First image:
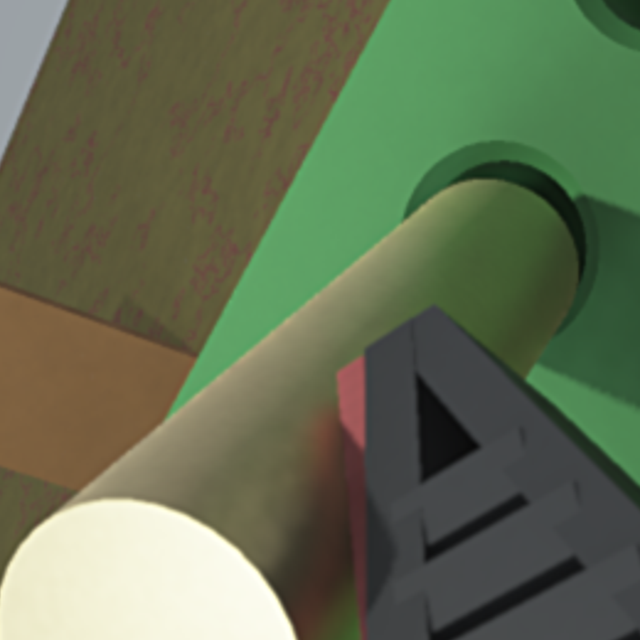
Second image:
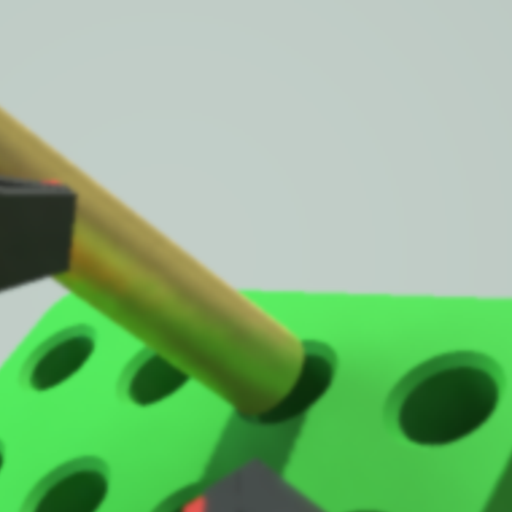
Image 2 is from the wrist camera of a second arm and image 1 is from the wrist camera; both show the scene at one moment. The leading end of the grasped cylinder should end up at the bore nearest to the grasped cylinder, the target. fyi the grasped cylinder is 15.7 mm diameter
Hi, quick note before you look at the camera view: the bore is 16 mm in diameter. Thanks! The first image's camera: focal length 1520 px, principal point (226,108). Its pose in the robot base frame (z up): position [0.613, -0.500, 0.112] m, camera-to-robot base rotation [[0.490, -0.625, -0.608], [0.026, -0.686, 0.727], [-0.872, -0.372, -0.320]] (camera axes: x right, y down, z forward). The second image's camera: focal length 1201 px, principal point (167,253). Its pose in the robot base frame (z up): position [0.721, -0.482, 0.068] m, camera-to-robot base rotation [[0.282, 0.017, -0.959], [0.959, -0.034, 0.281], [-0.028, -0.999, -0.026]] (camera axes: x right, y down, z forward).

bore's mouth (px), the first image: (495,246)
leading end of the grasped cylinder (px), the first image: (489,265)
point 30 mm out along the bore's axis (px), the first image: (344,252)
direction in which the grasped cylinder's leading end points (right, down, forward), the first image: [0.38, -0.16, 0.91]
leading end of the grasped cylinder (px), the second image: (266,372)
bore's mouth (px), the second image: (285,381)
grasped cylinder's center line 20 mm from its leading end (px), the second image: (185,312)
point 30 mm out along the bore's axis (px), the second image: (198,251)
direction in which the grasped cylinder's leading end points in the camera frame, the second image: [0.69, 0.53, 0.49]
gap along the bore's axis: 3.7 mm
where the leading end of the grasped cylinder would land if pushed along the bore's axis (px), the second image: (276,387)
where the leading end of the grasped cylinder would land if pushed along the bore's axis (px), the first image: (505,264)
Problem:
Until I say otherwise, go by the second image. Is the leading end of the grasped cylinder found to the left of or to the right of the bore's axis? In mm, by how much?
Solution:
1.8 mm left
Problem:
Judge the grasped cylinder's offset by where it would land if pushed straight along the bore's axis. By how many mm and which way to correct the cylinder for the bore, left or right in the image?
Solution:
1.8 mm right
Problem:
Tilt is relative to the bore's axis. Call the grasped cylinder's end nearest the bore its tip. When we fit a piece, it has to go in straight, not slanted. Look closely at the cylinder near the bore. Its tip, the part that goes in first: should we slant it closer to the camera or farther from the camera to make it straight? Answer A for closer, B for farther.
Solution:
A
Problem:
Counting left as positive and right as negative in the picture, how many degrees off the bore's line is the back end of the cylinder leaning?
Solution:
16°
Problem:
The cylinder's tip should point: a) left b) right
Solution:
a
